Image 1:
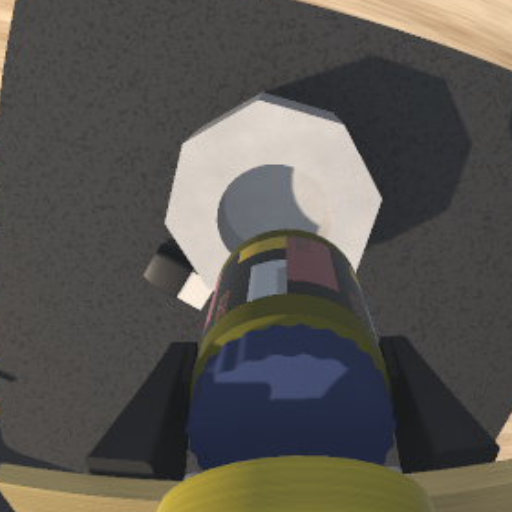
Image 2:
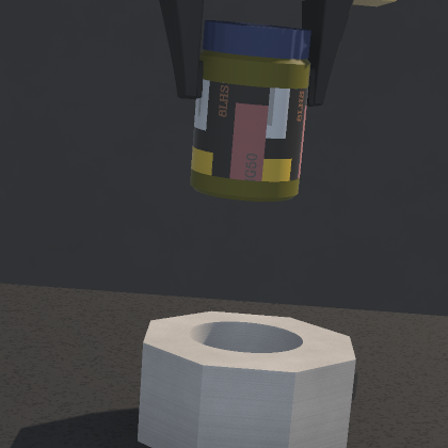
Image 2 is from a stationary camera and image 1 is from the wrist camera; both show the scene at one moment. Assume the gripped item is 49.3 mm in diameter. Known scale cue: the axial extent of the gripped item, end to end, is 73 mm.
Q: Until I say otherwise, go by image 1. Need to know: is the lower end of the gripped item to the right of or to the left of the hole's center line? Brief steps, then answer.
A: Leading end at (287, 293), hole at (274, 220)
Gap along the axis ≈ 67.1 mm
Pushed straight in, it lands at (285, 228)
Its miss has a component of 11.3 px to the right
Scale that way ≈ 2.12 px/mm
Offset = 11.3 / 2.12 = 5.3 mm
Final answer: Right

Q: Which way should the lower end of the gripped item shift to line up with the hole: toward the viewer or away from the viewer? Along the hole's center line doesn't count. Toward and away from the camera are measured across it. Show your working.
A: Image 1: leading end at (287, 293), hole at (274, 220)
Image 2: leading end at (243, 192), hole at (245, 336)
Let g be the gap along the axis, d the offset away from image 1's camera, and s the offset to the right in image 1
s ≈ 5.3 mm
In image 1 it looks 25.4 mm out along the axis: 0.32 g + 0.95 d - 0.03 s = 25.4
In image 2 it looks 65.4 mm out along the axis: 0.97 g + 0.25 d - 0.07 s = 65.4
Solving: g = 66.7 mm, d = 4.5 mm
Final answer: Toward

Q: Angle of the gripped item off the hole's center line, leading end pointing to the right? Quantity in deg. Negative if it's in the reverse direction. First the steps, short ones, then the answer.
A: Leading end at (287, 293)
50 mm back along its center line: (289, 378)
If it were straight, that would be at (290, 381)
The difference has a component of 0.5 px to the left
At about 3.85 px/mm, that's 0.5 / 3.85 = 0.1 mm
Its rear end leans asin(0.1 / 50) = 0° that way
Final answer: 0
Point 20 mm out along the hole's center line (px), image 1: (273, 235)
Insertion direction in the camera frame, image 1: [-0.04, -0.34, 0.94]
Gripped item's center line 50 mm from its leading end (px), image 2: (253, 80)
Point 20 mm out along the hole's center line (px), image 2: (249, 295)
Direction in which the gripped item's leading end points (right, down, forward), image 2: [-0.09, 0.95, 0.29]
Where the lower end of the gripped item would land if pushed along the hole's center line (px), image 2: (232, 334)
